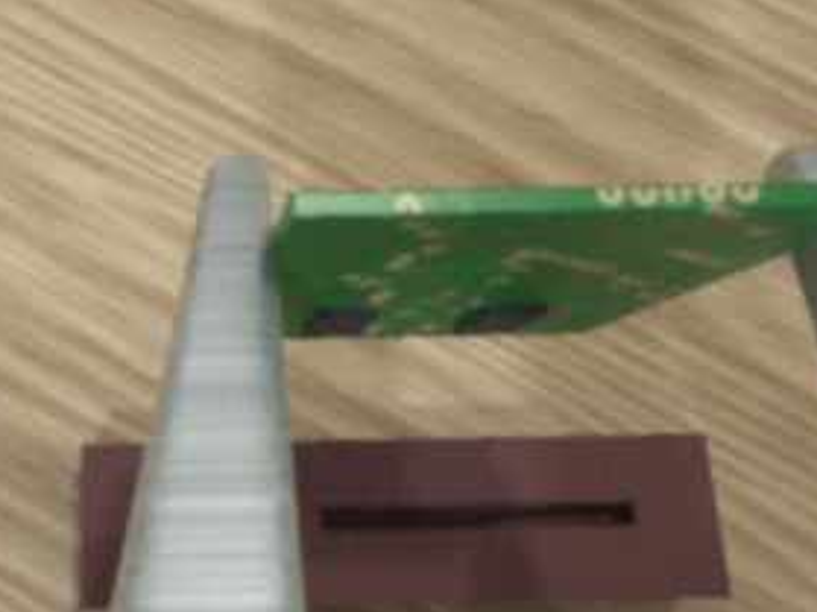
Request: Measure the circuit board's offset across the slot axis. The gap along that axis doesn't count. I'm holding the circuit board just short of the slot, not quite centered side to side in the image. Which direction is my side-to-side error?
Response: Leftward.

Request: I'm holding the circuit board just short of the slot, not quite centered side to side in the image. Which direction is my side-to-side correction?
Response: Rightward.

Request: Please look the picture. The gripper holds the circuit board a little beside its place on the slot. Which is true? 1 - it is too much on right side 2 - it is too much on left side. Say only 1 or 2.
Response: 2

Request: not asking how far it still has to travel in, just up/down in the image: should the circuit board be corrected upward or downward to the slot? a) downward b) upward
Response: a

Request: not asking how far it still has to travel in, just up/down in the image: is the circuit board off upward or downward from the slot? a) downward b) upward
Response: b
